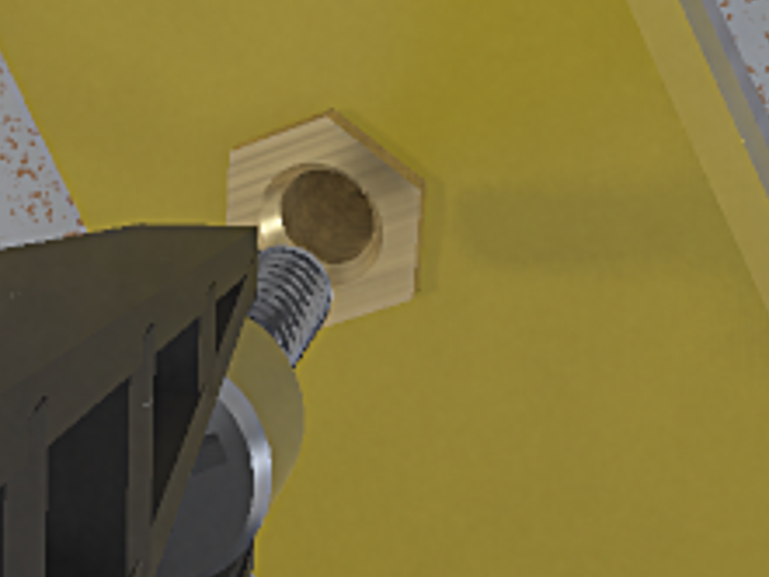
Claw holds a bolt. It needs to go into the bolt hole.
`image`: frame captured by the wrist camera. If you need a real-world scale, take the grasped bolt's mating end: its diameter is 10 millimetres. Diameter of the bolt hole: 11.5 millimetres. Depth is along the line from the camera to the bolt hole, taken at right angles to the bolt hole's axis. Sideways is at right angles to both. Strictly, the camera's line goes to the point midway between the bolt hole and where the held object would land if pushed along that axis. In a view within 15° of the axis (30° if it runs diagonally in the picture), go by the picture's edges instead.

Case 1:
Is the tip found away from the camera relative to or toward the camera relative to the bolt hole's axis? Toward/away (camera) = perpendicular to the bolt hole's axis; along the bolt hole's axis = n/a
Toward
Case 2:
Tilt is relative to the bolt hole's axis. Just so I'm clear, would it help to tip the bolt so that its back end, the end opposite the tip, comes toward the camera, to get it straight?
No
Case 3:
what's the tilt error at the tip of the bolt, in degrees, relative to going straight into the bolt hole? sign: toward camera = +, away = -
-10°
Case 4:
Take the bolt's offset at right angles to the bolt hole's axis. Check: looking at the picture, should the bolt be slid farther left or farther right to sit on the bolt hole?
Farther left
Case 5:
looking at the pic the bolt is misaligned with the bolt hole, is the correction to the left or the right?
to the left
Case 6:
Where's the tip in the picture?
(288, 289)
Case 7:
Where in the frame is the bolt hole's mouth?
(320, 225)
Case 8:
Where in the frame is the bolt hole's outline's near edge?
(347, 189)
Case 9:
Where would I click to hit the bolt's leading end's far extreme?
(260, 325)
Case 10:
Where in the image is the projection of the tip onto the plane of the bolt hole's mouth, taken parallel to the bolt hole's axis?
(335, 226)
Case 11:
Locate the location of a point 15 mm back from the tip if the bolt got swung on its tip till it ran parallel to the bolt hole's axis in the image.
(213, 387)
